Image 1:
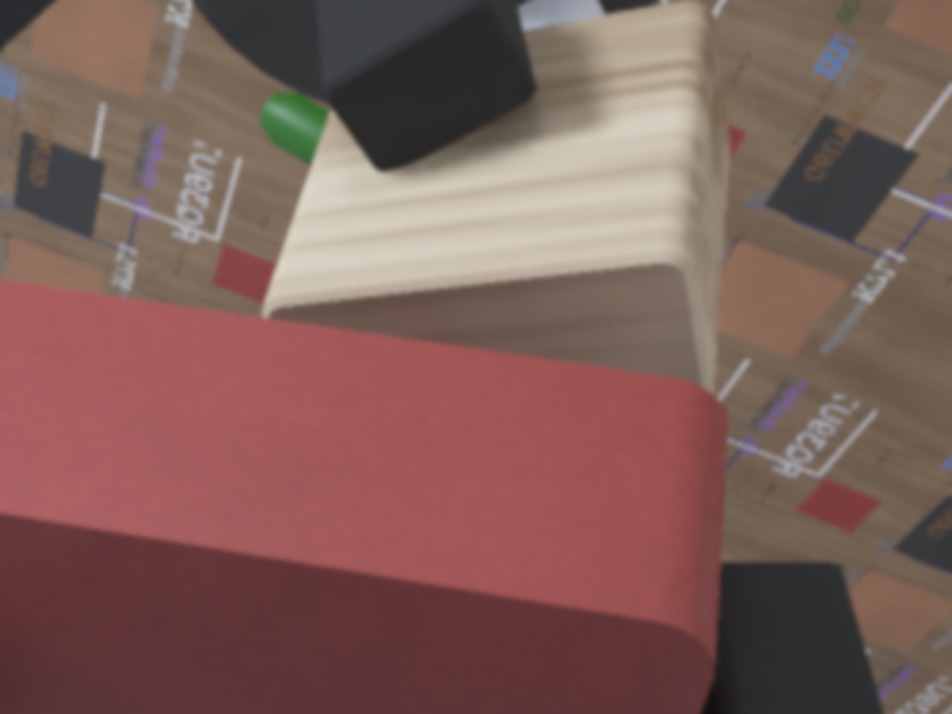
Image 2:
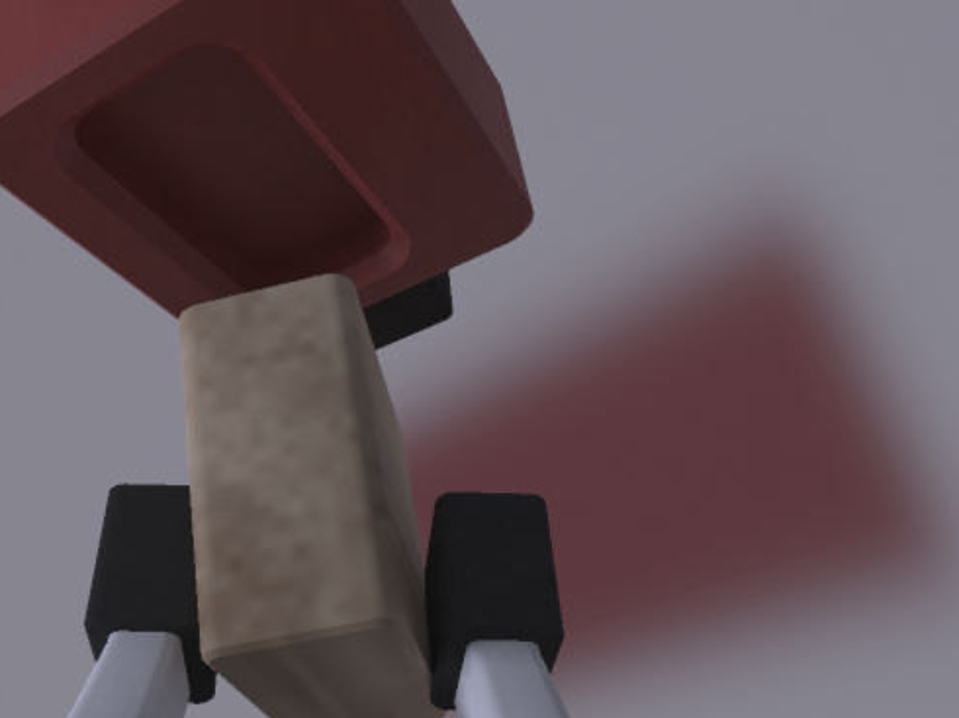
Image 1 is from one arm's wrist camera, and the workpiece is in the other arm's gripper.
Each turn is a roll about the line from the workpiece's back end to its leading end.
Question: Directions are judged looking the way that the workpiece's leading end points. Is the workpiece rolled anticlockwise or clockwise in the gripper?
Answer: Anticlockwise
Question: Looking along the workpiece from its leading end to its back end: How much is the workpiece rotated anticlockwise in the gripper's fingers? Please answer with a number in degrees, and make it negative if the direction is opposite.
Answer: -13
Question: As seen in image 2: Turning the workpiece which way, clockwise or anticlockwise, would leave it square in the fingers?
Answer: Clockwise
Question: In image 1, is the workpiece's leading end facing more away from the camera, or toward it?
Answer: Toward
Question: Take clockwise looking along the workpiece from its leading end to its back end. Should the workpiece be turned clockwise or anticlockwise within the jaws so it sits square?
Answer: Anticlockwise
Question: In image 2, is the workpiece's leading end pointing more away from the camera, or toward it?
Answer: Away
